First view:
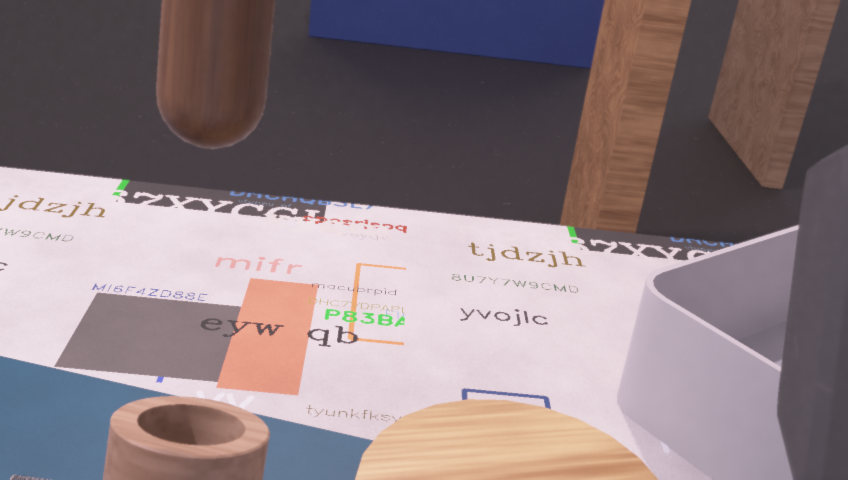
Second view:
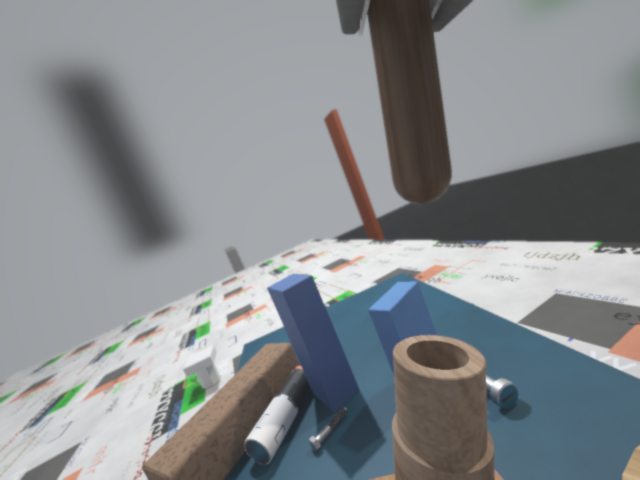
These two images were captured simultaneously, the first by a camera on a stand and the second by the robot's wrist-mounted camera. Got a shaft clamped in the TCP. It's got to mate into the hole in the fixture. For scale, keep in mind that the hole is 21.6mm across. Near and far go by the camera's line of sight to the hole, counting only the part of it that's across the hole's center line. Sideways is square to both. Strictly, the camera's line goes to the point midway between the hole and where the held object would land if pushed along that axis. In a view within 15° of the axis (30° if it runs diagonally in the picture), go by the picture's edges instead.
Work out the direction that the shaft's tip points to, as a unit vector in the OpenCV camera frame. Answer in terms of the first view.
[-0.13, 0.96, 0.25]
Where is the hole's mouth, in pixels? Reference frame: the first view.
[192, 423]
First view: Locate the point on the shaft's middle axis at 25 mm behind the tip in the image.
[217, 16]
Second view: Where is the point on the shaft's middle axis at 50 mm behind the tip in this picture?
[405, 63]
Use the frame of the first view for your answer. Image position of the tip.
[207, 146]
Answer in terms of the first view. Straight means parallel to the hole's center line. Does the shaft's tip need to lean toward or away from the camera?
It needs to lean toward the camera.
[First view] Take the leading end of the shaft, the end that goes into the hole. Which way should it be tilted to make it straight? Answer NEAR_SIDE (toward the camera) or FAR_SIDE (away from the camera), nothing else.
NEAR_SIDE
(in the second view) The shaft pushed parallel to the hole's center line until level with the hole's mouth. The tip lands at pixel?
[430, 347]
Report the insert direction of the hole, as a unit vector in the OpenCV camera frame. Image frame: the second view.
[0.08, 0.99, 0.10]
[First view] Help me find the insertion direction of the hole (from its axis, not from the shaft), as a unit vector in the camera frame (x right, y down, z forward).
[-0.17, 0.97, 0.16]
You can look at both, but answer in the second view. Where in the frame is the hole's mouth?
[436, 353]
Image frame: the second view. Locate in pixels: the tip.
[425, 203]
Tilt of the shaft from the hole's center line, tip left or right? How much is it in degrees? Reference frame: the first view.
right, 3 degrees
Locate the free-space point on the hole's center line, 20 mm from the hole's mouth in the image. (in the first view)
[205, 329]
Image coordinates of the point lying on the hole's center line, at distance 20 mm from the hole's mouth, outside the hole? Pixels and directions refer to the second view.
[434, 301]
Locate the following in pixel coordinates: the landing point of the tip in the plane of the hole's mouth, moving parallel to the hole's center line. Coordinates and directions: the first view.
[169, 417]
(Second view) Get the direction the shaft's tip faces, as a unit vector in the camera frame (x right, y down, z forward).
[0.17, 0.98, 0.09]
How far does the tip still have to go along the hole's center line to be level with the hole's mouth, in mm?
56.0 mm
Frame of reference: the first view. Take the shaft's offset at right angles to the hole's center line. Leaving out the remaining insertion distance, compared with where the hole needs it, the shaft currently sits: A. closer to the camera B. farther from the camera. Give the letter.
B
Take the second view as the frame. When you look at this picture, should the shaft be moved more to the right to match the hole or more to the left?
right
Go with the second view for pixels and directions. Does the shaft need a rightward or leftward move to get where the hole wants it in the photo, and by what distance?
Rightward, 2.0 mm
